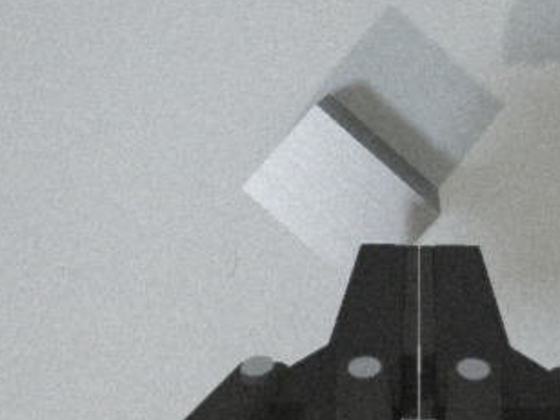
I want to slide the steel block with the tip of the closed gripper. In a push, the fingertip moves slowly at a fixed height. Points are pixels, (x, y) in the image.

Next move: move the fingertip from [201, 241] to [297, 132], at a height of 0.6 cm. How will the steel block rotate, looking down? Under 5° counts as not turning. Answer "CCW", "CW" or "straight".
CW
